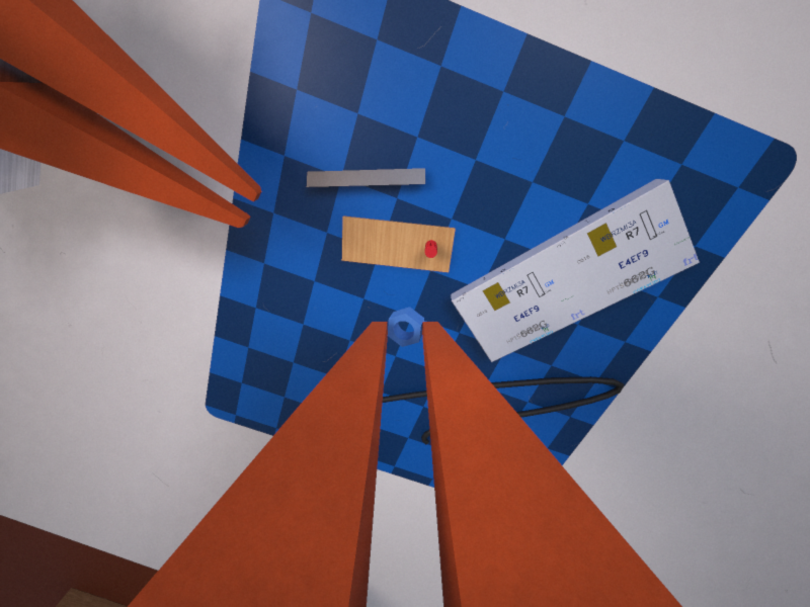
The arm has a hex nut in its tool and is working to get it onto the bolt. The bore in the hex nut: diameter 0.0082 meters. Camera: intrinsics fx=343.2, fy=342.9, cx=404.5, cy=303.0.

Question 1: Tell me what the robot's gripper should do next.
Tilt the hex nut's tail end 9.7° right, pivoting on its leading end. Move the hex nut 8 mm right and 7 mm to the near side. Then slide it straight on.
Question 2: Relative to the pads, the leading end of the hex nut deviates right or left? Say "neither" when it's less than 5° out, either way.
right
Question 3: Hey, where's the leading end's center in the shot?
(408, 322)
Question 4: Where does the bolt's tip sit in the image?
(430, 252)
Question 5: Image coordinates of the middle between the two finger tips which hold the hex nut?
(405, 327)
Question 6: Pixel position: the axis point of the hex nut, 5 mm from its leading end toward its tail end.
(404, 328)
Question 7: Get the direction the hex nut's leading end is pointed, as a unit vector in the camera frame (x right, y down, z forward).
[0.25, -0.38, 0.89]
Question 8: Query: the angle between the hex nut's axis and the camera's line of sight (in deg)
29.6
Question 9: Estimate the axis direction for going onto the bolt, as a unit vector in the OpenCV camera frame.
[0.08, -0.40, 0.91]
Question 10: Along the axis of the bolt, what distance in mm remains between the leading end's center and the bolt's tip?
87 mm
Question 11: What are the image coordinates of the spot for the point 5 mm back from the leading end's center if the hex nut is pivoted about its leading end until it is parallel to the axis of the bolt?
(407, 328)
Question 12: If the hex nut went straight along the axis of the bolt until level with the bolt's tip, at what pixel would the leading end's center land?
(417, 261)
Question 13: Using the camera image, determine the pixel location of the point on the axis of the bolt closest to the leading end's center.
(428, 310)
